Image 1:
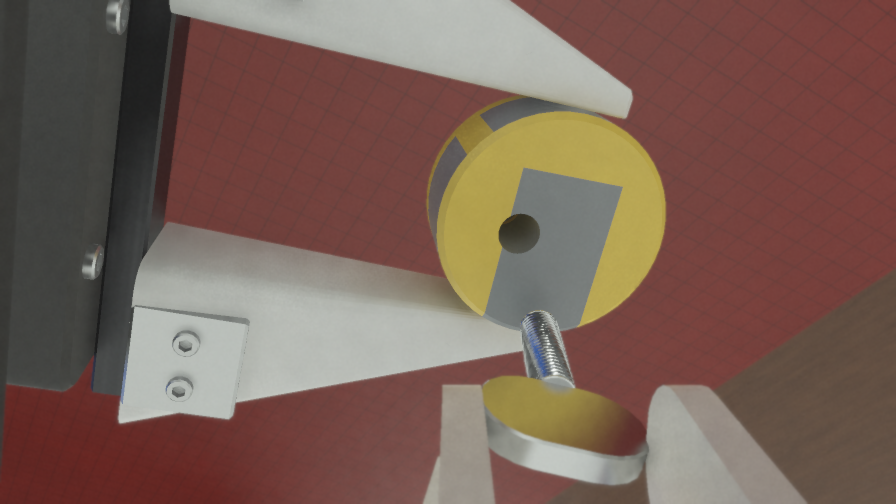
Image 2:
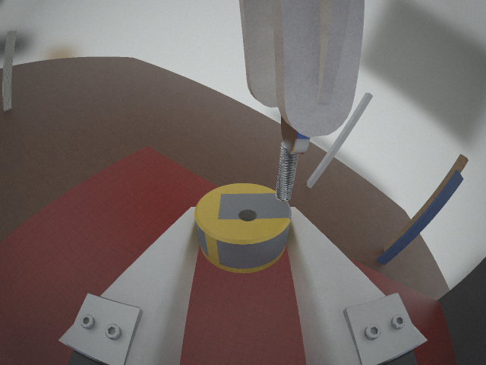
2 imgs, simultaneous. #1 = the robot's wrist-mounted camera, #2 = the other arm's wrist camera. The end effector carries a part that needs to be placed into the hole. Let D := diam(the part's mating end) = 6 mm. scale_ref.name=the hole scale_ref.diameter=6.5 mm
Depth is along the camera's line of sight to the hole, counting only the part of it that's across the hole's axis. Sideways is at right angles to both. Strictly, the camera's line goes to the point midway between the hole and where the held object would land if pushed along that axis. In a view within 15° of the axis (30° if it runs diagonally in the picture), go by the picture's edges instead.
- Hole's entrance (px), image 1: [519, 233]
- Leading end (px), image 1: [538, 326]
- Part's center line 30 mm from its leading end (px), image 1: [562, 433]
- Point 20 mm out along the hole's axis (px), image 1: [552, 287]
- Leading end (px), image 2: [282, 196]
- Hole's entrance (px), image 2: [247, 215]
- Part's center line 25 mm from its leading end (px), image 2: [292, 133]
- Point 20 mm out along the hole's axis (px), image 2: [248, 162]
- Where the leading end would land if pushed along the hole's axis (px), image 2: [281, 204]
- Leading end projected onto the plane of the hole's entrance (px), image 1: [533, 316]
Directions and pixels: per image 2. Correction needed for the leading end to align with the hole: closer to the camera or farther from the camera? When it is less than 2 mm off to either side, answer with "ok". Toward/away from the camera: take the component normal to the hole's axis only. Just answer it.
Closer
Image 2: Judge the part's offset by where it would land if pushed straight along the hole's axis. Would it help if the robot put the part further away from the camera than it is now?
No
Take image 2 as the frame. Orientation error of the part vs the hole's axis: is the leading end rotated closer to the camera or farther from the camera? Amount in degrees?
Farther, 9 degrees
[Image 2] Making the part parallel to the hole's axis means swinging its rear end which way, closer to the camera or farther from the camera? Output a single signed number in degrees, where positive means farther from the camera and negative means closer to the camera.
+9
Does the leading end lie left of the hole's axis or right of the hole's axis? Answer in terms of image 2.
Right
